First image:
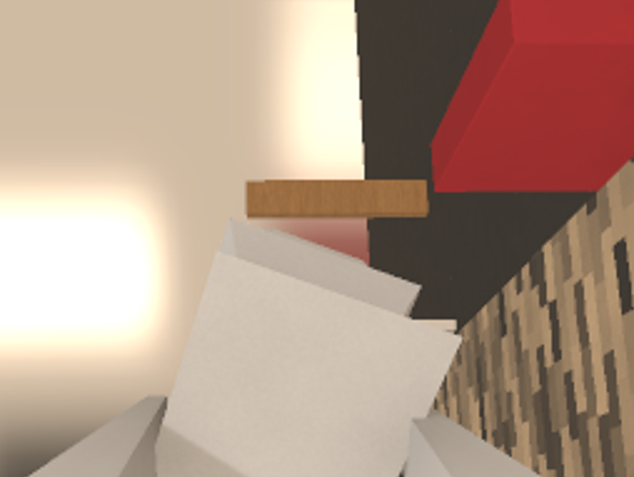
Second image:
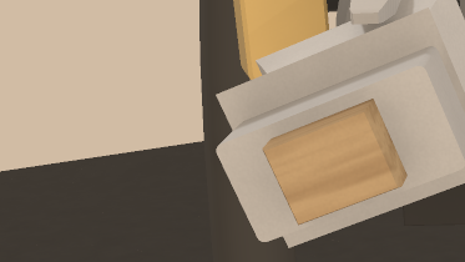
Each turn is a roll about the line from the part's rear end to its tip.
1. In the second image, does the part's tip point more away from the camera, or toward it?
toward
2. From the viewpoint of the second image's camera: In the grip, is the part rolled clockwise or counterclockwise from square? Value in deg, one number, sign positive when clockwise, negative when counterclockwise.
-19
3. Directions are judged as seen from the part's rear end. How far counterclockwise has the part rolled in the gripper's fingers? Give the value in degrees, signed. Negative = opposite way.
-19
